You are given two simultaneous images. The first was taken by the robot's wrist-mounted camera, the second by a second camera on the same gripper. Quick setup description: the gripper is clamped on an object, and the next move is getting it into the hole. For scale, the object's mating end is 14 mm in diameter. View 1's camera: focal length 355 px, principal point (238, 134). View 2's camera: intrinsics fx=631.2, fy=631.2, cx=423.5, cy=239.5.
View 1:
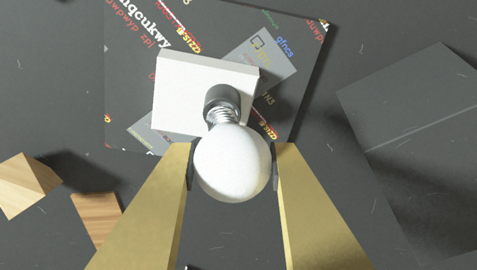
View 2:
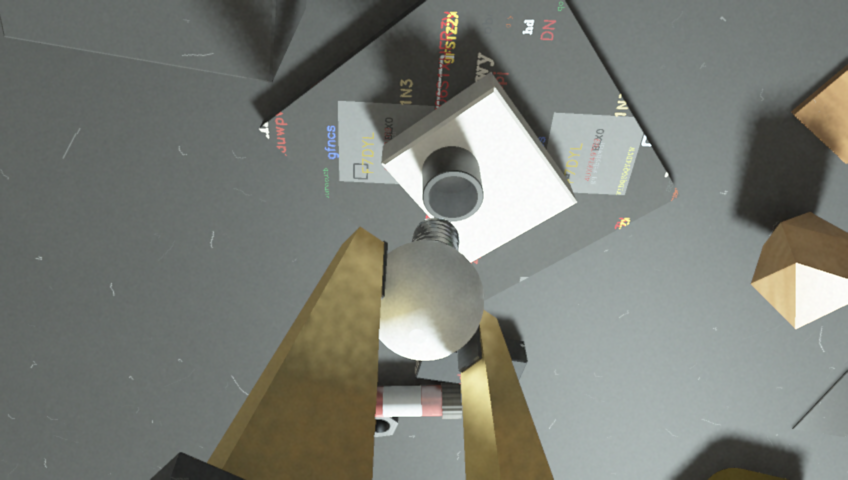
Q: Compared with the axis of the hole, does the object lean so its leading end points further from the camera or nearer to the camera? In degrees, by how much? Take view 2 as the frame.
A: 7.5 degrees further
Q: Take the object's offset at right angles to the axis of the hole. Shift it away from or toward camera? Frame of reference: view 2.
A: Toward
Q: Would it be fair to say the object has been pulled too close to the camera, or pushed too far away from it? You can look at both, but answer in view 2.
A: pushed
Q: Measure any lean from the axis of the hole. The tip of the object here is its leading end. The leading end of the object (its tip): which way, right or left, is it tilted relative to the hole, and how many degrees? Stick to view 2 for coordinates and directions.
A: Right, 6.4°
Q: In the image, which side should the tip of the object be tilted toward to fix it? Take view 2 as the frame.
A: Left
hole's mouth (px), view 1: (221, 115)
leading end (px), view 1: (221, 117)
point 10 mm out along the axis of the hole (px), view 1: (220, 126)
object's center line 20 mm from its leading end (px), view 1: (228, 144)
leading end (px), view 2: (436, 237)
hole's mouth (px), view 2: (453, 197)
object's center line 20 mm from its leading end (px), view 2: (429, 274)
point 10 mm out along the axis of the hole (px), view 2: (454, 216)
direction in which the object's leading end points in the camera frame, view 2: [0.11, -0.50, 0.86]
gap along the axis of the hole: 13.4 mm
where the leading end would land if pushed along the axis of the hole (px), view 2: (435, 211)
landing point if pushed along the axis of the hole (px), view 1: (222, 102)
